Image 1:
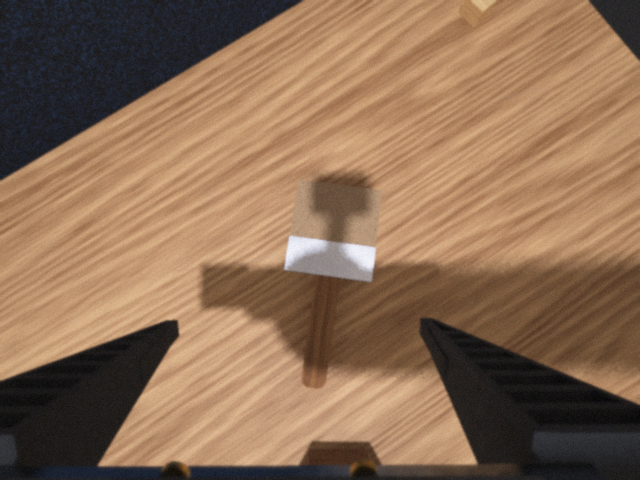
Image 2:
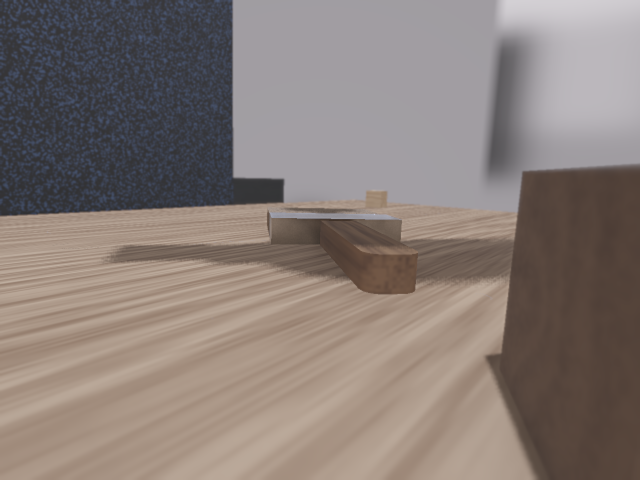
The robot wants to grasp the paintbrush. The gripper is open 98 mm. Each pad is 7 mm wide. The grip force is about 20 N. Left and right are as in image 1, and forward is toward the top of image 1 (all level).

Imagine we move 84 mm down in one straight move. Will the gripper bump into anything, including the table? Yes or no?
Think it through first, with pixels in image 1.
Path of the gripper's tip: (299, 326) to (307, 314)
Height above the table: 137 mm to 54 mm
Nothing is in the way.
Answer: No
